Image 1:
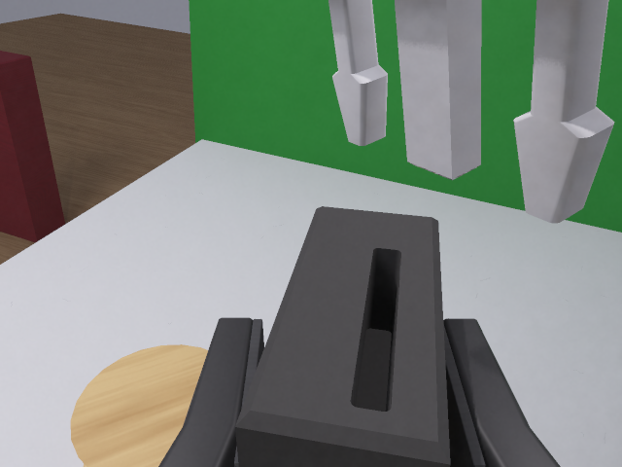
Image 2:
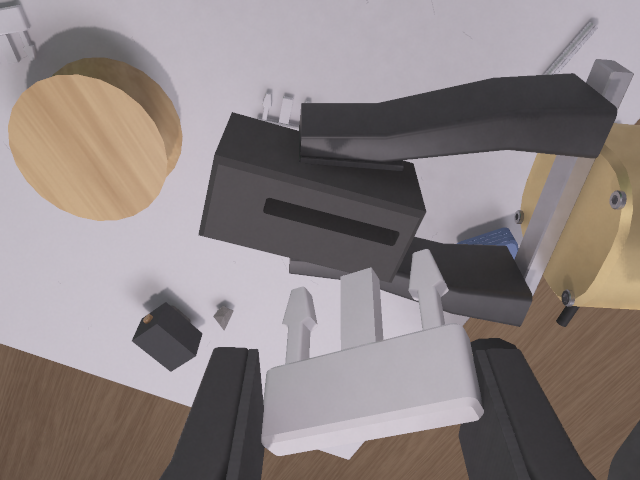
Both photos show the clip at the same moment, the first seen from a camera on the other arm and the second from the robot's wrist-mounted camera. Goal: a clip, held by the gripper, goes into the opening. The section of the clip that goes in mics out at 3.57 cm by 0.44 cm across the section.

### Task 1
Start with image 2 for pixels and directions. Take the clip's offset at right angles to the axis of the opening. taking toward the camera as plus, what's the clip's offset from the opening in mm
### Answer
+3 mm
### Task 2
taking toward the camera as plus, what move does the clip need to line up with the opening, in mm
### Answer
-3 mm
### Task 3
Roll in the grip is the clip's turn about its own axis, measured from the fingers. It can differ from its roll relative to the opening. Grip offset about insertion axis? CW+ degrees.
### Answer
-26°
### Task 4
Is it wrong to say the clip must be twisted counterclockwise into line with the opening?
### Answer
Yes
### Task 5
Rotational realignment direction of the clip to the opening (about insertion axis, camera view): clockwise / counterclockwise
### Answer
clockwise
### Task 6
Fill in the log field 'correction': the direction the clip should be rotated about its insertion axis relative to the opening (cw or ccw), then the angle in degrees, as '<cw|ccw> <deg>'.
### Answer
cw 43
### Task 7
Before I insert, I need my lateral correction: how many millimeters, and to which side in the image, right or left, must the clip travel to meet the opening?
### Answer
6 mm, left
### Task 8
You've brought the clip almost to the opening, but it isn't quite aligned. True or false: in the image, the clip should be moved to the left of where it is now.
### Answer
True
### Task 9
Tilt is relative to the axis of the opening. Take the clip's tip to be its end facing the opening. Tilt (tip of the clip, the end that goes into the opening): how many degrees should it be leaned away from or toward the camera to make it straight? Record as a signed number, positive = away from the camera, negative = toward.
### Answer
10°
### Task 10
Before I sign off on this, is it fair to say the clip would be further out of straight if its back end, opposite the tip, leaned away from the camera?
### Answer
Yes
